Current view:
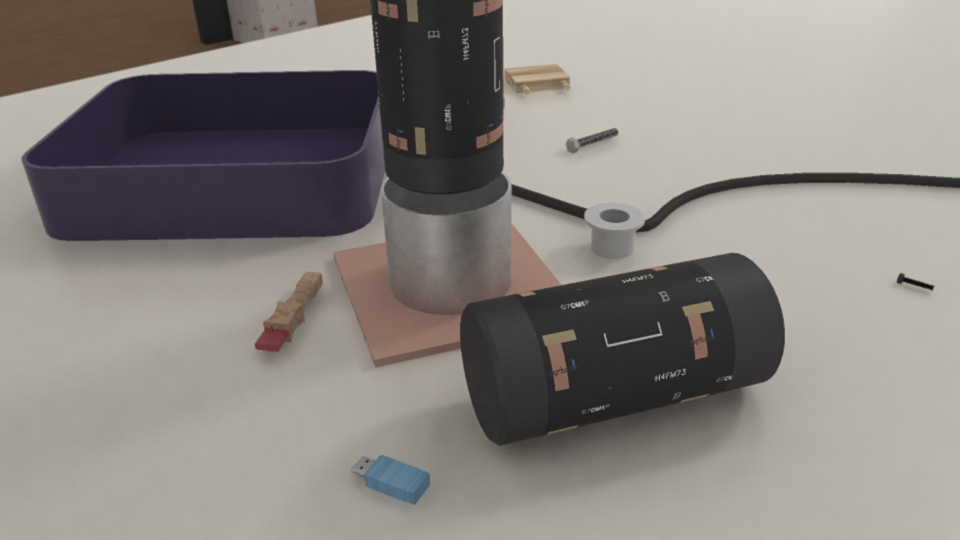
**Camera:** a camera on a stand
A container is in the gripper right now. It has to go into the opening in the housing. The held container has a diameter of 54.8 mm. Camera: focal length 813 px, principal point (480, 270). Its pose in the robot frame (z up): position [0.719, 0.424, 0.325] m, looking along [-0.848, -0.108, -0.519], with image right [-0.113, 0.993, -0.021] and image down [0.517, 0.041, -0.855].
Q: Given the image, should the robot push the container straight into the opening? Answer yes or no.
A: Yes. It's lined up and straight, so guide it straight in.

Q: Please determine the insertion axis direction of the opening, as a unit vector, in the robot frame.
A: [0.00, 0.00, -1.00]

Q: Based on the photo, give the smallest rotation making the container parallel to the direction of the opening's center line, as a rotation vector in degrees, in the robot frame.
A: [0, 0, 0]

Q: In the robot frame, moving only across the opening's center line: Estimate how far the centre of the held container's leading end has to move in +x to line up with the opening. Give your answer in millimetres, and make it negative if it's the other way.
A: 0
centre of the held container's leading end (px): (444, 170)
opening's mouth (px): (446, 185)
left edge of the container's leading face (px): (390, 172)
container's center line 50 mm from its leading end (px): (439, 64)
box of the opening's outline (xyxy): [384, 160, 508, 214]
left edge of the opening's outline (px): (383, 188)
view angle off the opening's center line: 65°

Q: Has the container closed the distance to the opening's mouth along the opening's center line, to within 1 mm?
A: no
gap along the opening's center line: 8 mm
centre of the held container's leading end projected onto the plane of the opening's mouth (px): (445, 185)
